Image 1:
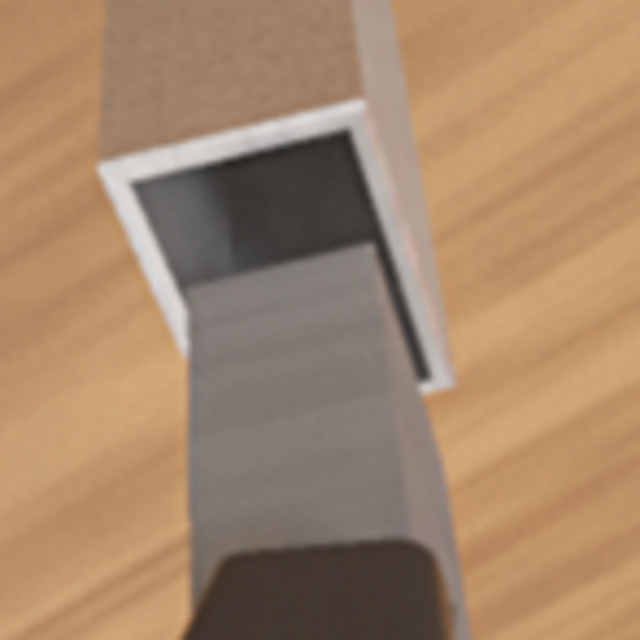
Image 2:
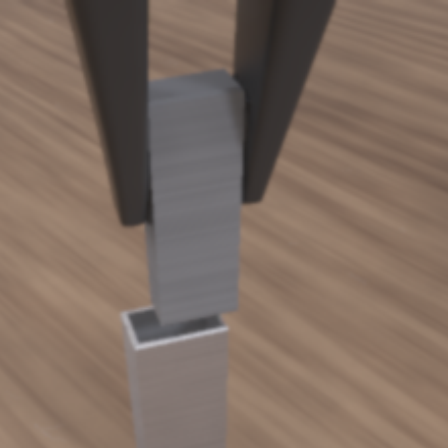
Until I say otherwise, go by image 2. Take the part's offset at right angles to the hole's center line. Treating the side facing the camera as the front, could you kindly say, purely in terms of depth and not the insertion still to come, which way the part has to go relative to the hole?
Toward the front
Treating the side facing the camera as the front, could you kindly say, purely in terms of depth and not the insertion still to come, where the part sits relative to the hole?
Behind it
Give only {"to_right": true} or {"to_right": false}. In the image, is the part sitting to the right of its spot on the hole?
{"to_right": true}
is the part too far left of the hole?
no
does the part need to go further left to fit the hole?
yes
